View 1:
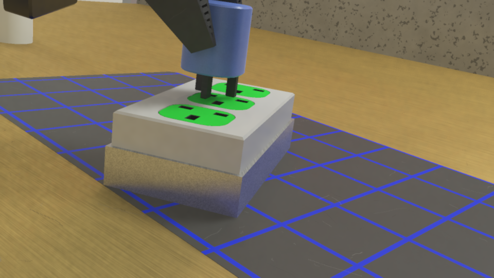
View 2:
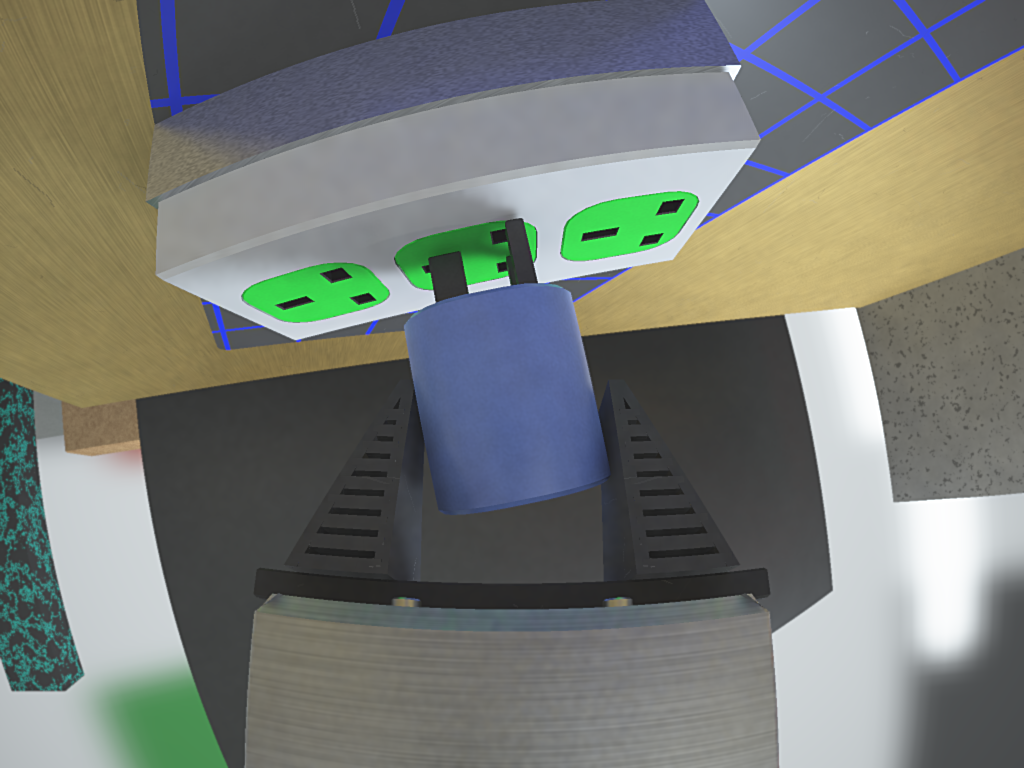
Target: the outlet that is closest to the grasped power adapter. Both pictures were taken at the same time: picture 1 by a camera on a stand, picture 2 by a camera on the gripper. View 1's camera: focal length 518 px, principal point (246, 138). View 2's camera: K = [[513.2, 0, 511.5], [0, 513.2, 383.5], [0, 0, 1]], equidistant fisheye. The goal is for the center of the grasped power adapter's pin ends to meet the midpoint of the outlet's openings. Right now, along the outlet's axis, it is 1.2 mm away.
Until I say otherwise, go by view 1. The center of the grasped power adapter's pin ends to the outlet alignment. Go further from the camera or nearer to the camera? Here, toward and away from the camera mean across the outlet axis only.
nearer
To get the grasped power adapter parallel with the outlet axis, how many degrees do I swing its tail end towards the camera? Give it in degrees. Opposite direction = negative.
0
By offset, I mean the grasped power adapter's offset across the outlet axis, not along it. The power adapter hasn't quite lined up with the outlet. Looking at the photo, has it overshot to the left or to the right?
It has overshot to the left.
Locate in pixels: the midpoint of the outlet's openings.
(221, 100)
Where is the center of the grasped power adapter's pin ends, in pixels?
(209, 95)
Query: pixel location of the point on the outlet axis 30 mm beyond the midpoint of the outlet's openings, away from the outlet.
(226, 54)
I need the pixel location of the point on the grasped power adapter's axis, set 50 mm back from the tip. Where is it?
(218, 18)
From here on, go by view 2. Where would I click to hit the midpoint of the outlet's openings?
(470, 259)
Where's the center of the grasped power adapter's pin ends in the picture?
(475, 250)
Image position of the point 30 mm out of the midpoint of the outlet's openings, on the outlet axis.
(492, 371)
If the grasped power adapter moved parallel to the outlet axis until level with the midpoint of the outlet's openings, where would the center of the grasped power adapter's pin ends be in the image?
(474, 245)
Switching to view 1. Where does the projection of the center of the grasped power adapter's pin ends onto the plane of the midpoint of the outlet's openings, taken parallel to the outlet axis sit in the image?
(209, 97)
